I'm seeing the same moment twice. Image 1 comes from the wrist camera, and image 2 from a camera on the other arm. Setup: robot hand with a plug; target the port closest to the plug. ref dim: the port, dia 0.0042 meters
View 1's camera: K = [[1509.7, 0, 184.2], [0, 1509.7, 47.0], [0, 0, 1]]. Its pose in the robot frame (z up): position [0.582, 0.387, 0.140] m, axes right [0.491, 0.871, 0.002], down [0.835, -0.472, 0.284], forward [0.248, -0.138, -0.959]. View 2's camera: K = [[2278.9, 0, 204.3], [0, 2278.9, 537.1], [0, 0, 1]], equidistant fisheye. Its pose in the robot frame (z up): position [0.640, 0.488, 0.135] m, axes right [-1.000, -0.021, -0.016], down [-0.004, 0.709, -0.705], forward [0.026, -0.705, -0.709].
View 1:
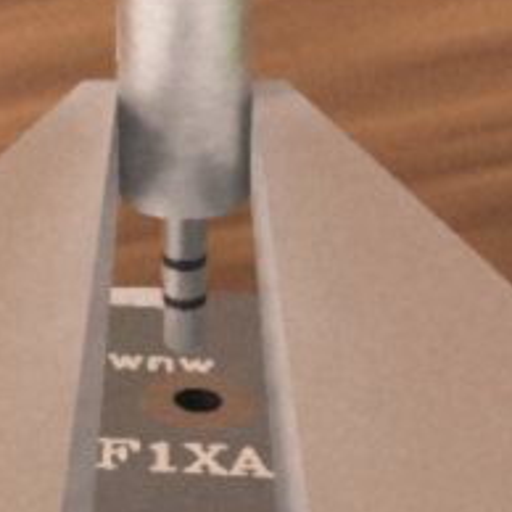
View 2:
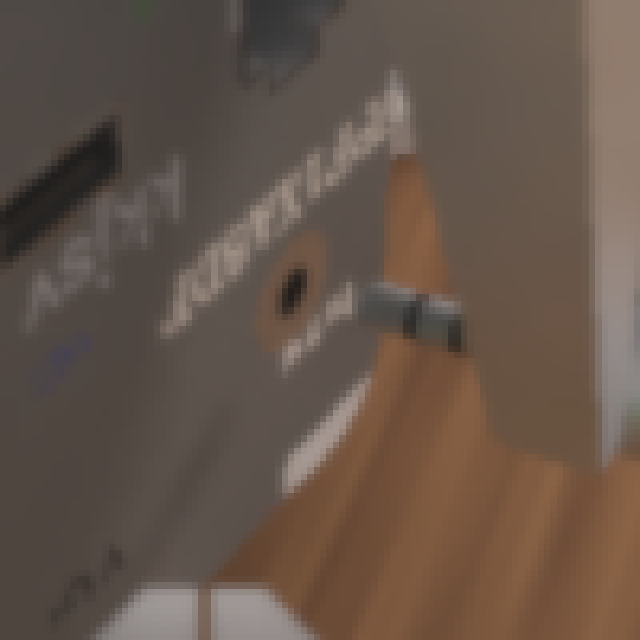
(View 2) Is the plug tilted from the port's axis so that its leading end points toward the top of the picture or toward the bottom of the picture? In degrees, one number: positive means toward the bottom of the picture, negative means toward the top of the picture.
+5

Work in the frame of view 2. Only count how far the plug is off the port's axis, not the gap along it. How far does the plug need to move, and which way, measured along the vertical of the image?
1 mm toward the bottom

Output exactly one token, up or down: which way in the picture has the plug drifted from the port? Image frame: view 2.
up

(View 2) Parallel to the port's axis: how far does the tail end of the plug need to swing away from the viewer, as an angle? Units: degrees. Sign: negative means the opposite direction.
0

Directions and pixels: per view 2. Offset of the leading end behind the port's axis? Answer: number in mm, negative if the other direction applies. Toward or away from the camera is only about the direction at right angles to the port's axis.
+1
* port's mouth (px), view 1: (197, 400)
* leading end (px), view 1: (184, 345)
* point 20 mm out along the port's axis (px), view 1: (215, 176)
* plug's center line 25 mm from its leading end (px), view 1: (184, 58)
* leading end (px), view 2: (363, 301)
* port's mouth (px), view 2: (292, 291)
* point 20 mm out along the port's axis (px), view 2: (528, 390)
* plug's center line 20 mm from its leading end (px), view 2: (614, 377)
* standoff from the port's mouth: 5 mm
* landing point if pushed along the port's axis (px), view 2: (302, 276)
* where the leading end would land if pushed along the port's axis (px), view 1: (180, 403)
